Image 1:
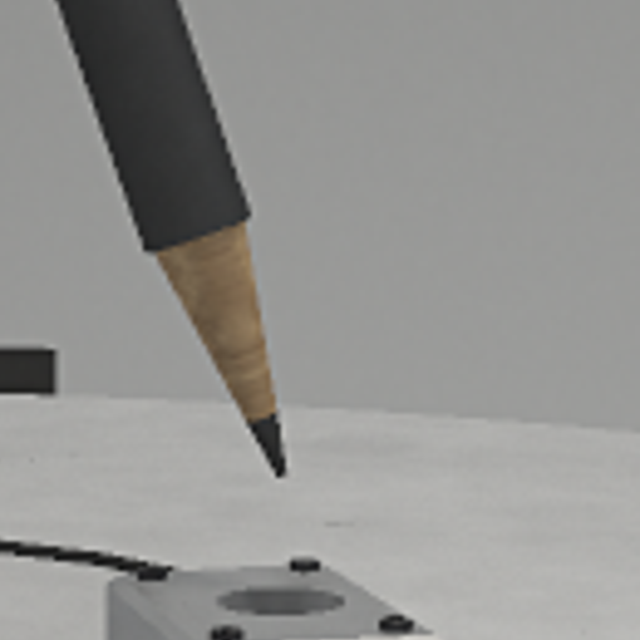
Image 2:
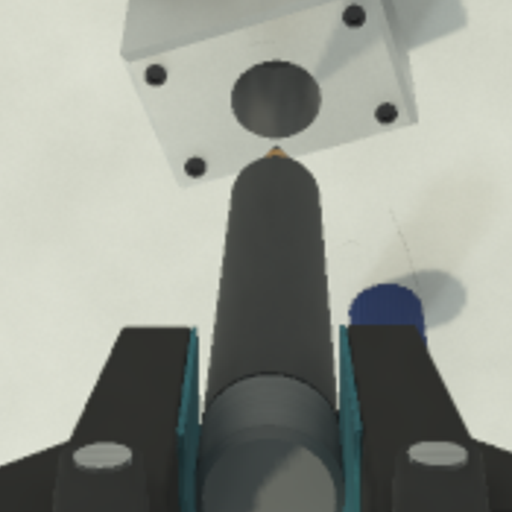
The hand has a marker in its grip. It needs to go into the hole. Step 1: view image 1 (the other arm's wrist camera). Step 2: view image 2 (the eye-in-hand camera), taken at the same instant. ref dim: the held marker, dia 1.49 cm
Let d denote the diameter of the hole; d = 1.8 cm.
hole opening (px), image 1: (279,601)
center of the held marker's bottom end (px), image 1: (282,475)
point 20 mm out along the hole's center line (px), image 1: (282,458)
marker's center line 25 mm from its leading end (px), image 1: (222,304)
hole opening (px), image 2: (275,100)
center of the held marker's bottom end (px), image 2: (276,149)
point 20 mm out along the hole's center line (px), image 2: (276,156)
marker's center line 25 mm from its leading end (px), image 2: (275,183)
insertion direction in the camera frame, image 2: [0.02, -0.63, 0.78]
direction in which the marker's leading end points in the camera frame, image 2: [0.03, -0.33, 0.94]
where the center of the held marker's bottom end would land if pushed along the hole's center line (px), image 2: (275,100)
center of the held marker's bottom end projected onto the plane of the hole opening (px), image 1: (279,600)
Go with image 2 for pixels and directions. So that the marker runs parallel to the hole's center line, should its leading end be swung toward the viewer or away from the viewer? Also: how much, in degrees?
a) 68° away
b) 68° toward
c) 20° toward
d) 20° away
c
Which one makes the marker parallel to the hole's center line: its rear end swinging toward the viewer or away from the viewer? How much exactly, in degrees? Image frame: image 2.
20° away
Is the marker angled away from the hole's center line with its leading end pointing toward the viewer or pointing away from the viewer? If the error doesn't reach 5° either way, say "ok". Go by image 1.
ok
